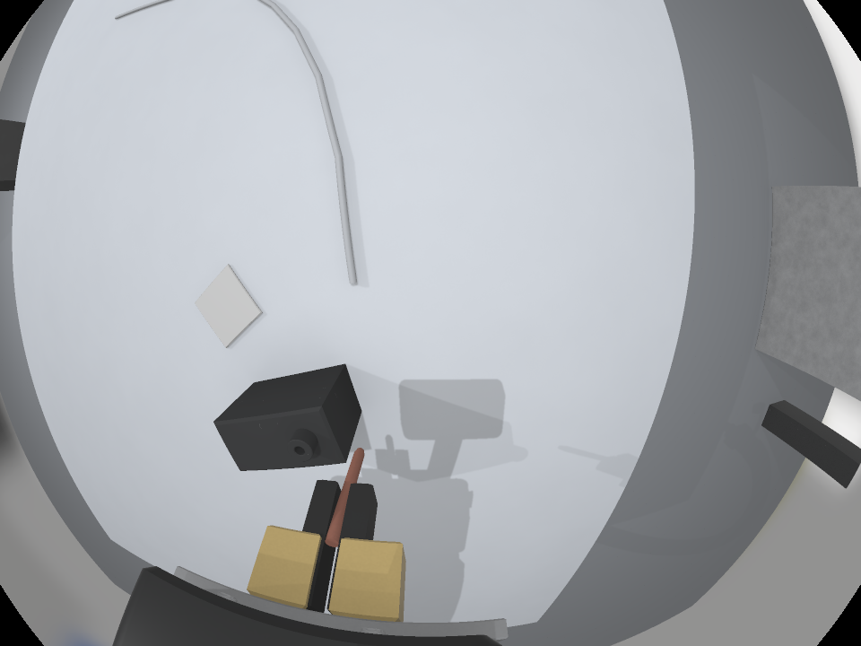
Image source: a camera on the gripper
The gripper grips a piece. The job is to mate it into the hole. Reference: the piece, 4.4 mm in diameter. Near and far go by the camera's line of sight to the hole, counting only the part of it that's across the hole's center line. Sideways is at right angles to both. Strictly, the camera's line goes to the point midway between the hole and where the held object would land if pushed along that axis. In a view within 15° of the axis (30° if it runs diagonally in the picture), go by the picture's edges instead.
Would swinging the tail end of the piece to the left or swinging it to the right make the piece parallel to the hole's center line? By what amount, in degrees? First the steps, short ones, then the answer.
Tip at (360, 450)
30 mm back along its center line: (344, 502)
If it were straight, that would be at (347, 503)
The difference has a component of 3.0 px to the left
At about 3.01 px/mm, that's 3.0 / 3.01 = 1.0 mm
Its tail end leans asin(1.0 / 30) = 2° that way, so its tip points to the right
Answer: 2° right
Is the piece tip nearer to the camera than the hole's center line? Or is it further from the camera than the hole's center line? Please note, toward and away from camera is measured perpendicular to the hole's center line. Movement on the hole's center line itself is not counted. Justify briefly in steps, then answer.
Tip at (360, 450), hole at (299, 451)
Gap along the axis ≈ 0.2 mm
Pushed straight in, it lands at (360, 450)
Its miss has a component of 24.7 px nearer to the camera
Scale that way ≈ 1.74 px/mm
Offset = 24.7 / 1.74 = 14.2 mm
Answer: Nearer
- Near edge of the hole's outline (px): (300, 447)
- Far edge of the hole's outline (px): (298, 454)
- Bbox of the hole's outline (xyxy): [294, 446, 304, 455]
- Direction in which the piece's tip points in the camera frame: [0.00, -0.25, 0.97]
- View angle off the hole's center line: 44°
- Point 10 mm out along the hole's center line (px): (292, 465)
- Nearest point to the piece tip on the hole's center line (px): (299, 451)
